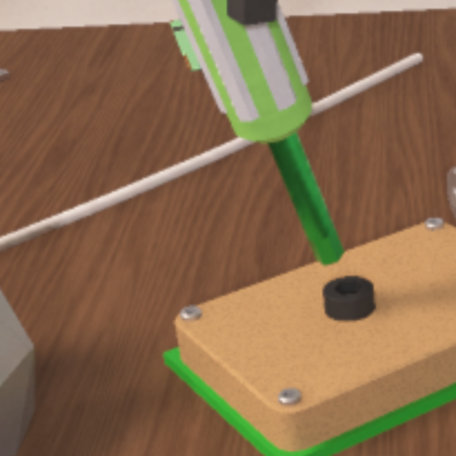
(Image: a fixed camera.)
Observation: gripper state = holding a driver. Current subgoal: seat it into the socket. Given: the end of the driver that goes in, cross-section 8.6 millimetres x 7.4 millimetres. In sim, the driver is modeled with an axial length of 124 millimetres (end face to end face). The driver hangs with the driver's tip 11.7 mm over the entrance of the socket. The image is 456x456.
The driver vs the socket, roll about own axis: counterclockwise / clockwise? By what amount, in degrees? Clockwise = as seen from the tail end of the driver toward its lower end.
Hard to tell from this view: probably between 25° clockwise and 10° counterclockwise. A closer look or another angle would help.

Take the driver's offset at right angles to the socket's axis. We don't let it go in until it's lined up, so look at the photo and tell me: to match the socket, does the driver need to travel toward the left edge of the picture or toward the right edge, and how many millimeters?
Toward the right edge, 4.0 mm

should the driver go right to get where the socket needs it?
yes

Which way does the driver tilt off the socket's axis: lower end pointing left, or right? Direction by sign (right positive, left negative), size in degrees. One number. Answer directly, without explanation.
13

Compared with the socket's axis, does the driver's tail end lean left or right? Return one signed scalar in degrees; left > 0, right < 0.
13

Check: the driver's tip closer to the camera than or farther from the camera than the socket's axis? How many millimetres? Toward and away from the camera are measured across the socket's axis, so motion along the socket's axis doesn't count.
Closer, 2.4 mm

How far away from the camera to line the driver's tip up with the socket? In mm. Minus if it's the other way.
2.4

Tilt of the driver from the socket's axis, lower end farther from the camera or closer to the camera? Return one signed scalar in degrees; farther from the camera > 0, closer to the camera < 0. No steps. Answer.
9
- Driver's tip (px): (331,257)
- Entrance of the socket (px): (348,287)
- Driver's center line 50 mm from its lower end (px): (273,115)
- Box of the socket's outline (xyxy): [333, 280, 362, 294]
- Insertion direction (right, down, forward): [0.04, 0.87, 0.49]
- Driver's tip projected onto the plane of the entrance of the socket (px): (334,292)
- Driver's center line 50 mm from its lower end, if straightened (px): (314,94)
